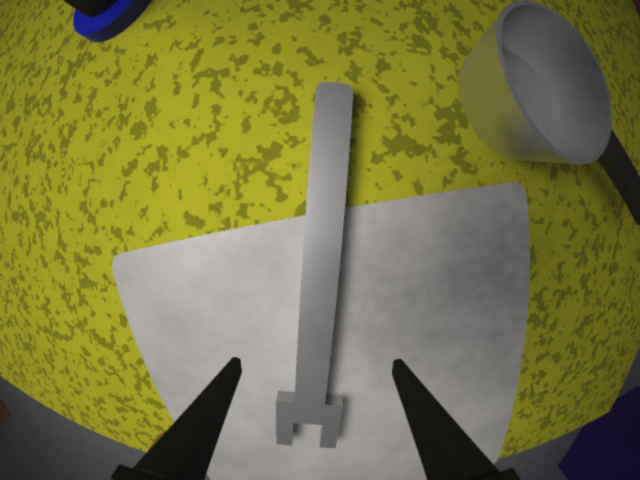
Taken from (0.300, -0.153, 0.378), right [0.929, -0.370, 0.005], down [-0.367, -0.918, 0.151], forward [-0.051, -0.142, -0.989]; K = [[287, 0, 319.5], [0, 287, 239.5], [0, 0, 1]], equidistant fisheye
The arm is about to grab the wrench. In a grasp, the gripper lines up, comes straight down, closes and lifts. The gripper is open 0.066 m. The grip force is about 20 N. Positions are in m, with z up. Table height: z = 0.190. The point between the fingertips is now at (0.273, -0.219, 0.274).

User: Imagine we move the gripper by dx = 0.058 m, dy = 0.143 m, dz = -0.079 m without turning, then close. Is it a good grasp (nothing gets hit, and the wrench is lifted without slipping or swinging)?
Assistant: No.

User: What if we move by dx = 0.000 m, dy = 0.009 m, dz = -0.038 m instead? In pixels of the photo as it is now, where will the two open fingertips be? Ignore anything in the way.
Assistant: (250, 315) and (372, 317)

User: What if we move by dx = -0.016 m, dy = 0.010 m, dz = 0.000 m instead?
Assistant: (202, 356) and (351, 363)

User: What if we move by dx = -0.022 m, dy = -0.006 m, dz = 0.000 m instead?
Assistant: (207, 384) and (349, 392)

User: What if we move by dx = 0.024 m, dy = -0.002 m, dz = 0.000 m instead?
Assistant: (292, 355) and (442, 349)
